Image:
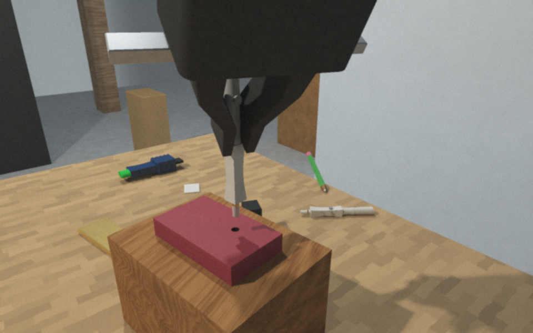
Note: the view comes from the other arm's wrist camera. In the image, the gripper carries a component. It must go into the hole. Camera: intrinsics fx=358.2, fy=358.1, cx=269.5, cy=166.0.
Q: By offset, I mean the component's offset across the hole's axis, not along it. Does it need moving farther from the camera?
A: Yes.

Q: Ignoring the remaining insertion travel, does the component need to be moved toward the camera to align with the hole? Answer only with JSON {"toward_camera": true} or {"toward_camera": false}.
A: {"toward_camera": false}
